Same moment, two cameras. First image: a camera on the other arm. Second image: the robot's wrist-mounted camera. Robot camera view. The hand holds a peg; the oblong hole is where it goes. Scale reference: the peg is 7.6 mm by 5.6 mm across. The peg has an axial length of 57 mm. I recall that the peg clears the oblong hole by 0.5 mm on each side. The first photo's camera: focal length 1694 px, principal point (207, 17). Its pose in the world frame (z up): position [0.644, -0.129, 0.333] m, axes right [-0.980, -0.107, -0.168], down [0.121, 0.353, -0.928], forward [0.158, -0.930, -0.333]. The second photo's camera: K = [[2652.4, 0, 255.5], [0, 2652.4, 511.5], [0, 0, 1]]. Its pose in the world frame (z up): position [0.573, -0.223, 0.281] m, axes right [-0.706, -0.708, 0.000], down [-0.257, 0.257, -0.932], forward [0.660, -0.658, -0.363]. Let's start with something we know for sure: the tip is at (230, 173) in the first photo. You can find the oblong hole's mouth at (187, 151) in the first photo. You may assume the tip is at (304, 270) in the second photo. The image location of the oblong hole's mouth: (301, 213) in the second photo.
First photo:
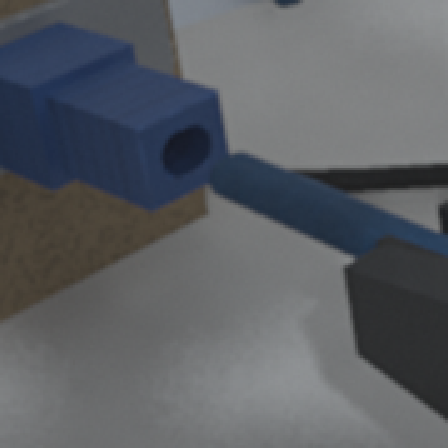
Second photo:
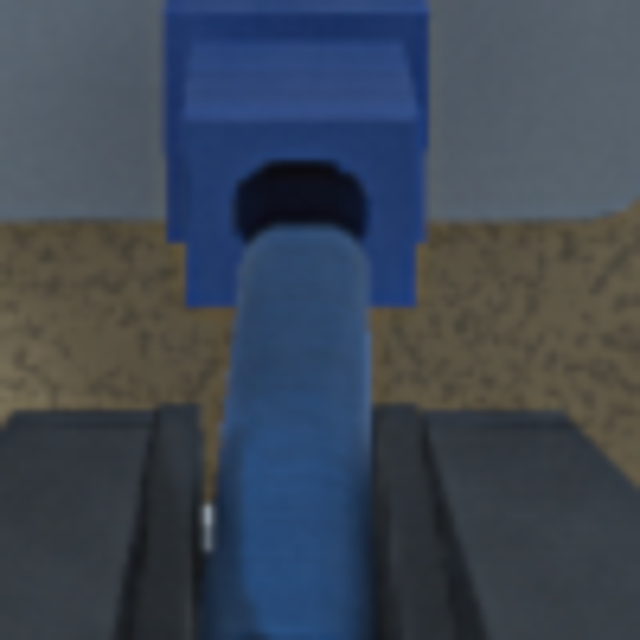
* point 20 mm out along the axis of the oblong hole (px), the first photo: (281, 185)
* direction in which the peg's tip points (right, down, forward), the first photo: [-0.60, -0.19, 0.78]
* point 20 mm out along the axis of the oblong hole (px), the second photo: (306, 305)
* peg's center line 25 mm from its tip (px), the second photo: (297, 414)
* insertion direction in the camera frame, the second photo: [0.00, -0.36, 0.93]
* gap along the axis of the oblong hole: 9.2 mm
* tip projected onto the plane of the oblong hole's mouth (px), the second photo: (302, 229)
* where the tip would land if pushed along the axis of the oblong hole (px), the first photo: (188, 157)
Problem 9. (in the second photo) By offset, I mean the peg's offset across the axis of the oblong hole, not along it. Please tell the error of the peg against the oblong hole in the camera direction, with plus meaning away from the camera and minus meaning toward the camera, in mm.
+1.1 mm
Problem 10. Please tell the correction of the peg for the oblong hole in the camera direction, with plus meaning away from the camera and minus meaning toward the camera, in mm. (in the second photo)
-1.1 mm
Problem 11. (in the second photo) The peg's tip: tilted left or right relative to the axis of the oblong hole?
right
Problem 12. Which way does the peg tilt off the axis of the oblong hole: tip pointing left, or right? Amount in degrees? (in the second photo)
2 deg right
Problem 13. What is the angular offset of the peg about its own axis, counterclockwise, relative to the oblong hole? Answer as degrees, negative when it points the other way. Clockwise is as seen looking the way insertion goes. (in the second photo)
0
